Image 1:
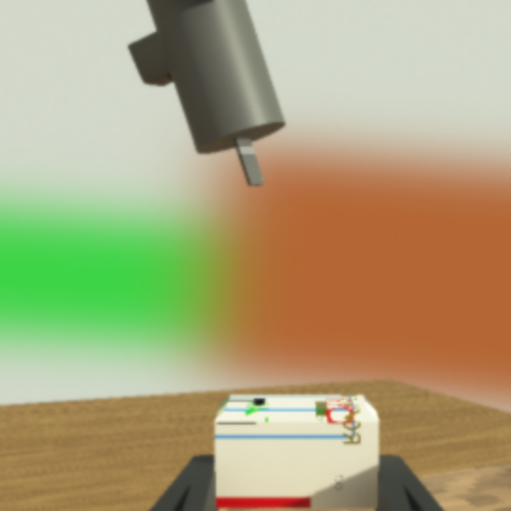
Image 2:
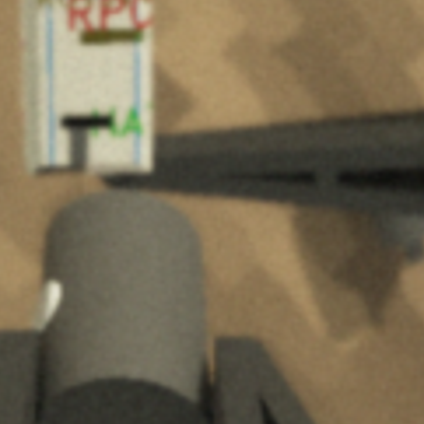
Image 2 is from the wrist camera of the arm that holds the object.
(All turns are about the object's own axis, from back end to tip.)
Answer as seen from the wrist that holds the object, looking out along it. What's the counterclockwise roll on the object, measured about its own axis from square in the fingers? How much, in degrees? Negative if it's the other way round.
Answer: -20
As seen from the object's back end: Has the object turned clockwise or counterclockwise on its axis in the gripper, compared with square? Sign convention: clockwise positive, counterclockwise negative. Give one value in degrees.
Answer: 20
